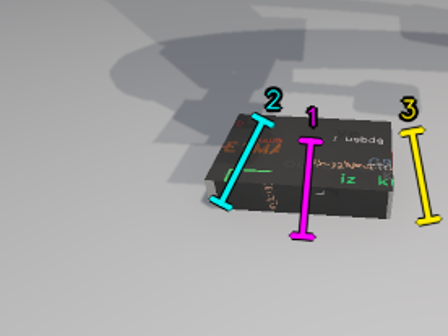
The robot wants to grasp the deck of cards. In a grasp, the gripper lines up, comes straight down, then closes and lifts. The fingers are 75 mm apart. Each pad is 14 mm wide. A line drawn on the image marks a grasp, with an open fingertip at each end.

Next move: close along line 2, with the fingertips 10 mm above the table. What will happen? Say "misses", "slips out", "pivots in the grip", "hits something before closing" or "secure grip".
secure grip
